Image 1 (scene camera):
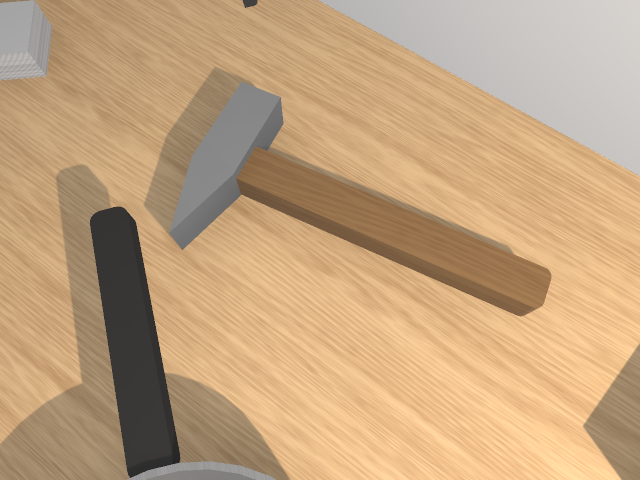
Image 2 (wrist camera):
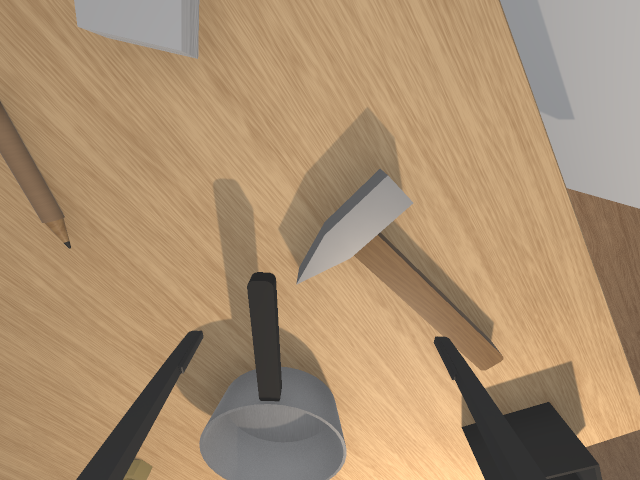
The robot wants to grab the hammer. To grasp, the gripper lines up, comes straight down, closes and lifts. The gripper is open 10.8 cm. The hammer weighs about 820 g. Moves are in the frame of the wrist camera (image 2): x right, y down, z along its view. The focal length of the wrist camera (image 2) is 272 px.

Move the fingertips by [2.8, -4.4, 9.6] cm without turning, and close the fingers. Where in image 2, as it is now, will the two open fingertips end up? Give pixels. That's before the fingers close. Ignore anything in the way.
[288, 240] and [419, 243]

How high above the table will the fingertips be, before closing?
3.8 cm

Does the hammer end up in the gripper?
No
